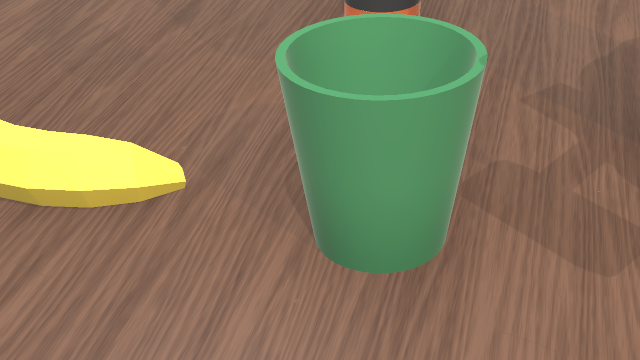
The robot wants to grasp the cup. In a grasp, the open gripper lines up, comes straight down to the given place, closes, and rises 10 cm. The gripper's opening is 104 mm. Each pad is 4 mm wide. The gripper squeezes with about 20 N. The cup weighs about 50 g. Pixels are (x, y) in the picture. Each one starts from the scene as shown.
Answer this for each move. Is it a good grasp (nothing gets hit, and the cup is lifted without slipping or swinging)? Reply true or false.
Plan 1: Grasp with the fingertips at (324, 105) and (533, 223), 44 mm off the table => false
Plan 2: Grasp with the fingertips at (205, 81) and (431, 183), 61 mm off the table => false
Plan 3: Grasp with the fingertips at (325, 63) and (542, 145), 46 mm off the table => false
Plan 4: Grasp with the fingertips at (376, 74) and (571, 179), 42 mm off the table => false
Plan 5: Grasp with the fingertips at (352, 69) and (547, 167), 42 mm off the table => false
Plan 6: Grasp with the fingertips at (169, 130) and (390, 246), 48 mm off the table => false
